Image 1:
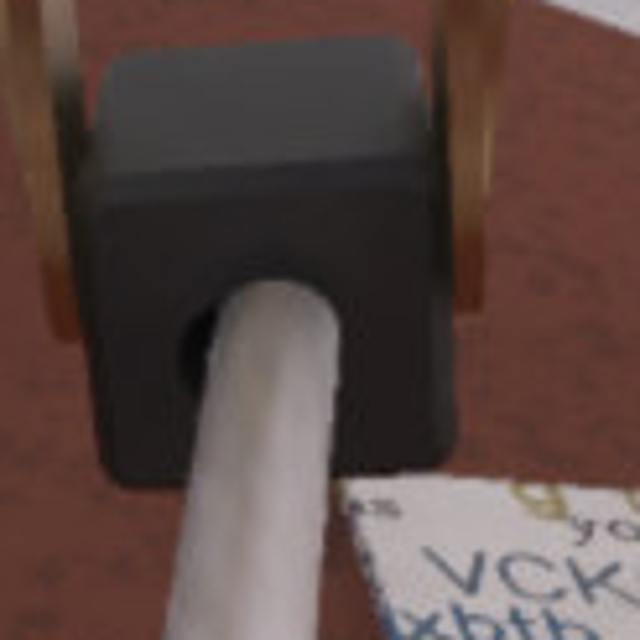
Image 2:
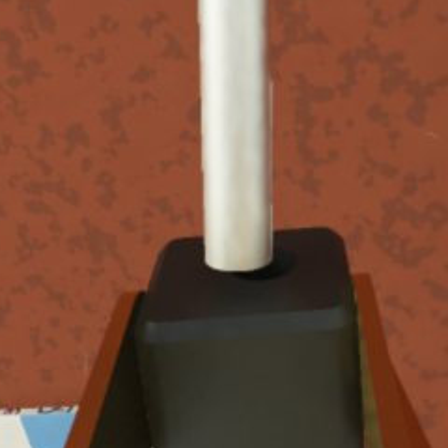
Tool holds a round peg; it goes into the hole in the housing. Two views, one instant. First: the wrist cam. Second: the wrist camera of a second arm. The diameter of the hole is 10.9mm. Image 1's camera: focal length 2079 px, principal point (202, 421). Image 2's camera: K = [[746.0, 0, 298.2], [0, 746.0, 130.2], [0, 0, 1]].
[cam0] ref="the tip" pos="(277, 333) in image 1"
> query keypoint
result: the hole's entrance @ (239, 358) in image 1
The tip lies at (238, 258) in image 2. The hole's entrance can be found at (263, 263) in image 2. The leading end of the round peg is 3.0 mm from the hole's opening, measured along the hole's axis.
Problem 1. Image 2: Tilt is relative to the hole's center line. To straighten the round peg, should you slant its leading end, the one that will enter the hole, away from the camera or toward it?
away
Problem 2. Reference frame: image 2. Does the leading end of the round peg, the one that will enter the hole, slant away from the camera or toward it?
toward
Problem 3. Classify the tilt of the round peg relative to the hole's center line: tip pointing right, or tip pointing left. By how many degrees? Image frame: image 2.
left, 5 degrees
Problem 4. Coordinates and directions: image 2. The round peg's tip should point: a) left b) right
b
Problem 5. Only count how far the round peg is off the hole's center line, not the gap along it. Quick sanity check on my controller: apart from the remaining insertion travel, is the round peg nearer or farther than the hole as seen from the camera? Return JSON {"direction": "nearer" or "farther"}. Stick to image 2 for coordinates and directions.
{"direction": "nearer"}
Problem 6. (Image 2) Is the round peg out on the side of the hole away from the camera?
No
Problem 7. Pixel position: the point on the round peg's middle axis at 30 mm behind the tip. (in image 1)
(250, 551)
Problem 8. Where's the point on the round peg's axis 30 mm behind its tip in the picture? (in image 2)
(235, 62)
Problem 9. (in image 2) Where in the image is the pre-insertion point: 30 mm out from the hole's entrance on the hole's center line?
(245, 80)
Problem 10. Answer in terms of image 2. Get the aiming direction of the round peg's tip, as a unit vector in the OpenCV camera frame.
[0.00, 0.98, 0.19]
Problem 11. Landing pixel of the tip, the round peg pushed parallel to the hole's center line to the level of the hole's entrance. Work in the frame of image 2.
(240, 276)
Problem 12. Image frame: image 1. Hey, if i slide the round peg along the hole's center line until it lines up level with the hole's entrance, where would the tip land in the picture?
(276, 318)
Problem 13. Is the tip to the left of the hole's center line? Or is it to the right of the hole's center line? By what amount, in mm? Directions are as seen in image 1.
right, 3.1 mm
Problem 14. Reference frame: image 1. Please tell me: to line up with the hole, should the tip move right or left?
left
